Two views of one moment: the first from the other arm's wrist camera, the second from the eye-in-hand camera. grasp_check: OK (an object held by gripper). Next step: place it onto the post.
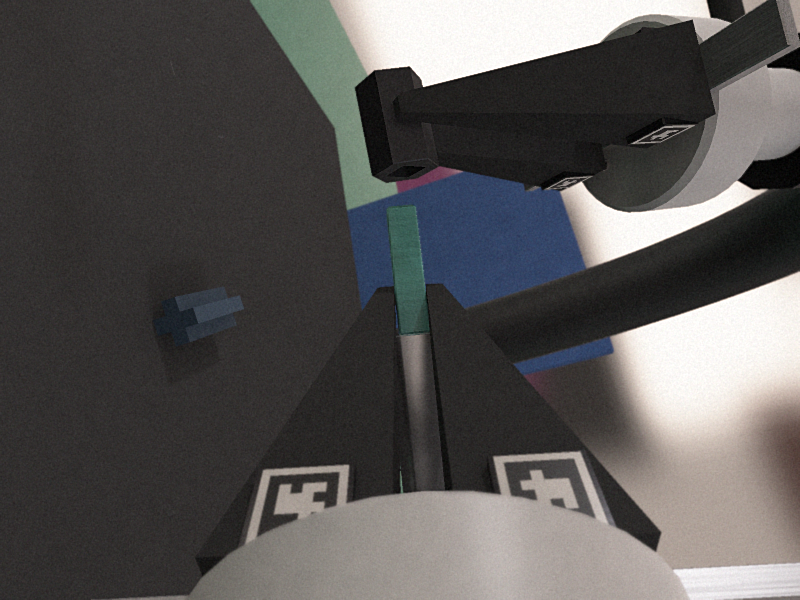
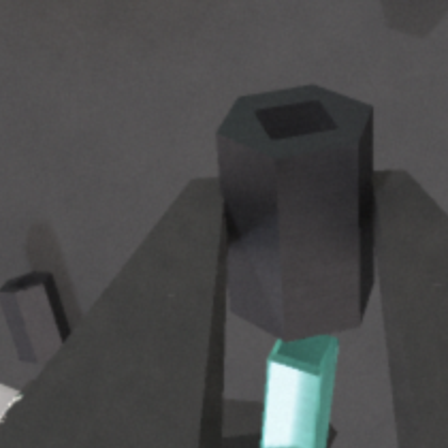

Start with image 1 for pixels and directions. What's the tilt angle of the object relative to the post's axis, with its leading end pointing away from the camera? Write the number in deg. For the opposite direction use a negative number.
8.6
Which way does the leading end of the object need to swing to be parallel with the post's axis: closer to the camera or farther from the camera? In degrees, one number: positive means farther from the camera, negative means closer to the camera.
-8.6
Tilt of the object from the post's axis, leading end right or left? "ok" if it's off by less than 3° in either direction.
right
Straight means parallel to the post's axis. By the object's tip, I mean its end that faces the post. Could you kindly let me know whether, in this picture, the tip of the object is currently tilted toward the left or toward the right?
The tip is tilted toward the right.
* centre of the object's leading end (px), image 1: x=406, y=171
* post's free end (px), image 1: x=400, y=209
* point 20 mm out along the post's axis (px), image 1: x=394, y=154
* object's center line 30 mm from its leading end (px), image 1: x=389, y=86
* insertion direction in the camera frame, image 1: [0.10, 0.97, -0.22]
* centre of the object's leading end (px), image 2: x=302, y=298
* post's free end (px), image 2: x=304, y=344
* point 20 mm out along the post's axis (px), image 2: x=313, y=253
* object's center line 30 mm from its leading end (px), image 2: x=295, y=126
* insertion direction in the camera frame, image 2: [-0.04, 0.78, 0.62]
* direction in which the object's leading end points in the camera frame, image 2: [0.06, 0.86, 0.51]
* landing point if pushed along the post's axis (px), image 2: x=297, y=358
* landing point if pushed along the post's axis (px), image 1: x=410, y=208
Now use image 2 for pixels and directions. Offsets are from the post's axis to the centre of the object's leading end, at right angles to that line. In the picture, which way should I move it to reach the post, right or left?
right
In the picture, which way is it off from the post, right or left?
left
